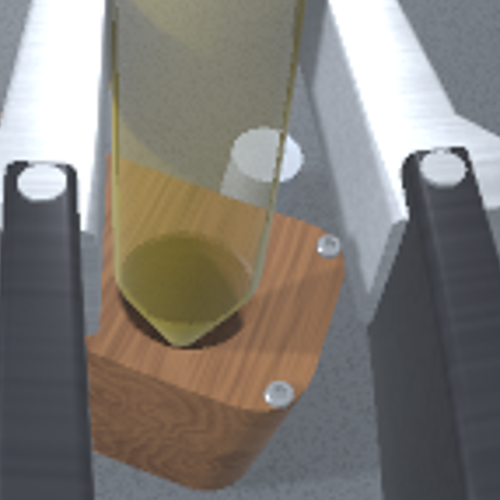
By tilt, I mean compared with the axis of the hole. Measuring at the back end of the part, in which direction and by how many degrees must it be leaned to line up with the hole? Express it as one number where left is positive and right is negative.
-6.5°
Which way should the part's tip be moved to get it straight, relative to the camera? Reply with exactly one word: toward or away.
away
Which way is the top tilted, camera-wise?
Away from the camera.
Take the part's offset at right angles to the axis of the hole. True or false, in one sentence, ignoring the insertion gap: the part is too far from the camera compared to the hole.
False, it is not too far from the camera.
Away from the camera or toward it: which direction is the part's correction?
Away from the camera.
